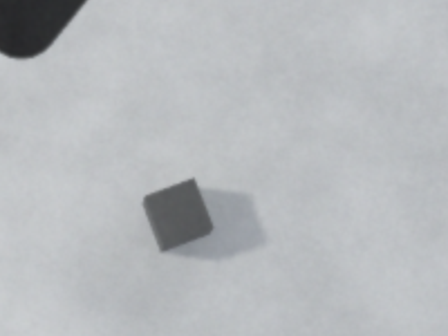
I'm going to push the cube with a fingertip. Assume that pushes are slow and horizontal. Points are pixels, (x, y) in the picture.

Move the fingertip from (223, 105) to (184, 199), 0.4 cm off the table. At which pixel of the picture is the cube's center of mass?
(177, 215)

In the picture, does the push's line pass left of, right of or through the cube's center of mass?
Through it

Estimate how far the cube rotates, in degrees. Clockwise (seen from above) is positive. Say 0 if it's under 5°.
0
